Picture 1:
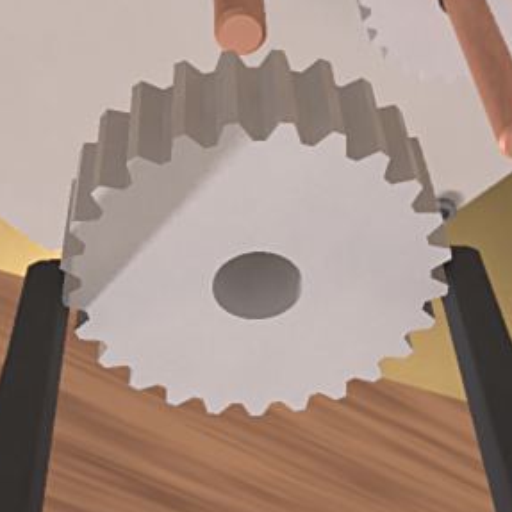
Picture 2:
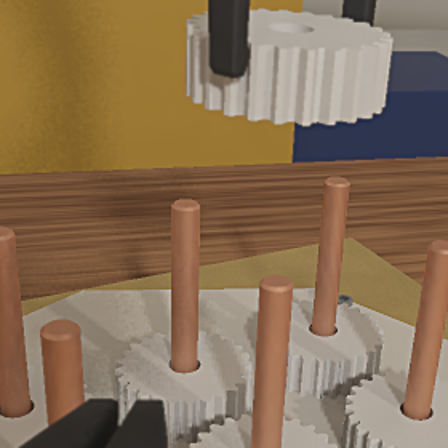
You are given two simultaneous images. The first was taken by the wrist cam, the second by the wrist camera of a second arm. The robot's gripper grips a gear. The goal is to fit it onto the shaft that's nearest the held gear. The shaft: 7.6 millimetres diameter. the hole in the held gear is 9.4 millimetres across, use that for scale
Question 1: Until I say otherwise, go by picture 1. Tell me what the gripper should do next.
Move the gear 0.8 mm further from the camera. Then push it straight on.
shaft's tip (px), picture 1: (240, 34)
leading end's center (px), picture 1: (252, 207)
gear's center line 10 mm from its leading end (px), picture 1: (256, 265)
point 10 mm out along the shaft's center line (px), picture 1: (243, 70)
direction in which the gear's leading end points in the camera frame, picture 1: [-0.07, -0.65, 0.76]
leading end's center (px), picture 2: (285, 95)
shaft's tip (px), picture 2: (276, 280)
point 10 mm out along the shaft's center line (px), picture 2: (279, 240)
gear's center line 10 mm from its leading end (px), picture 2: (289, 45)
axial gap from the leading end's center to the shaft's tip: 41.5 mm
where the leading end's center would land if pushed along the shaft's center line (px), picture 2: (273, 279)
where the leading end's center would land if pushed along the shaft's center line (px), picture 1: (241, 29)

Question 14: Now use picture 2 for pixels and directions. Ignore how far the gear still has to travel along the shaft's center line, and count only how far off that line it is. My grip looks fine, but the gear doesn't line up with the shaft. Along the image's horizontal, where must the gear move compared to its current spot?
To the right of it.

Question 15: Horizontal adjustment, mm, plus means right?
0.7 mm
